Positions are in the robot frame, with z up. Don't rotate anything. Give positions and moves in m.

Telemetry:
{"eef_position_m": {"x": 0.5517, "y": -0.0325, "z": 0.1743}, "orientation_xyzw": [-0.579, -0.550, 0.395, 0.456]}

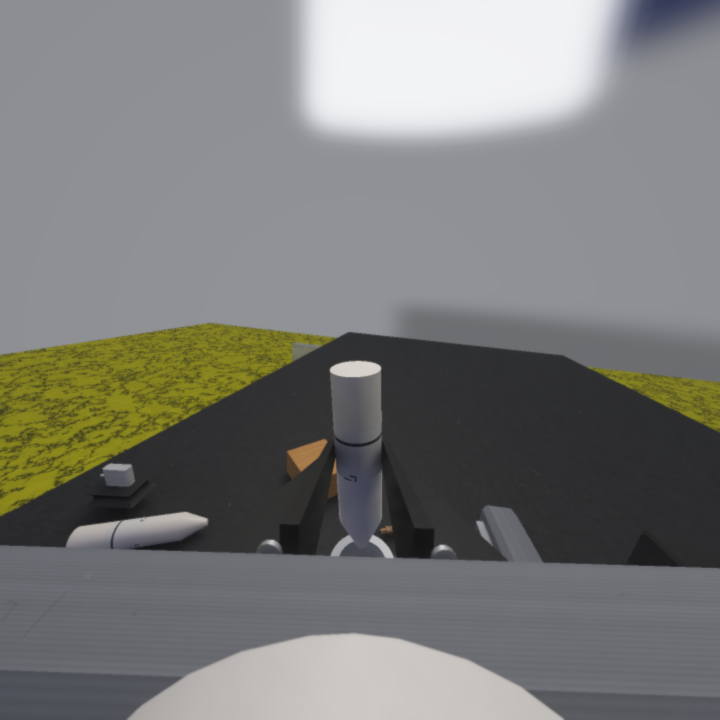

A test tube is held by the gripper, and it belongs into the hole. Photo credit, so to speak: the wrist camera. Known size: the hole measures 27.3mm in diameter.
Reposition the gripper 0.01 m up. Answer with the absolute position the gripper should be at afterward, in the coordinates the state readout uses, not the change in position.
{"x": 0.5517, "y": -0.0325, "z": 0.1843}
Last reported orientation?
[-0.579, -0.550, 0.395, 0.456]
